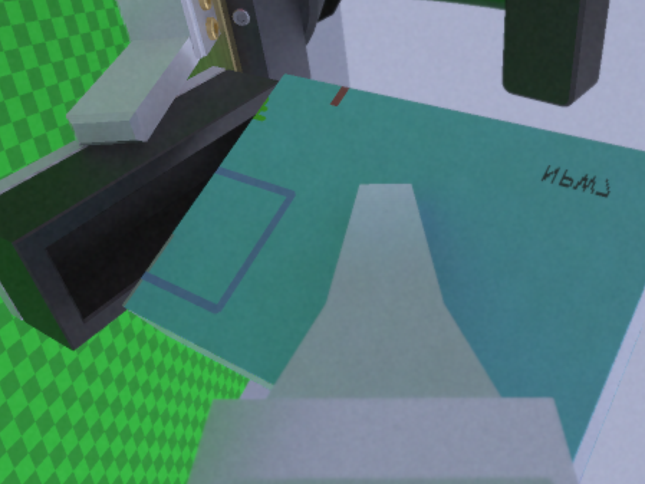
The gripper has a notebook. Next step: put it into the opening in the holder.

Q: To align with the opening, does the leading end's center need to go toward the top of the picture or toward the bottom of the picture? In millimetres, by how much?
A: Down, 3 mm

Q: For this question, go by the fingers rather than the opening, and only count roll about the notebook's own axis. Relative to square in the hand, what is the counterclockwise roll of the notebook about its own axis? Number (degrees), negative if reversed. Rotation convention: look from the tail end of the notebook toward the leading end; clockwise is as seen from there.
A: 31

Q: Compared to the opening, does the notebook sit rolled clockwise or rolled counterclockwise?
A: Counterclockwise

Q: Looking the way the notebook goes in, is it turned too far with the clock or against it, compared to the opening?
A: Against it
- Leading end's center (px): (228, 202)
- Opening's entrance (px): (186, 204)
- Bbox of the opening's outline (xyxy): [48, 107, 284, 320]
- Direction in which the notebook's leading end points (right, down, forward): [-0.83, -0.29, 0.47]
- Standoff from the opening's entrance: 12 mm
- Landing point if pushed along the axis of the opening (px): (189, 189)
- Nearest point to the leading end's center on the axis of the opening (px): (224, 218)
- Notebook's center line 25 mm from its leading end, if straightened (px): (319, 235)
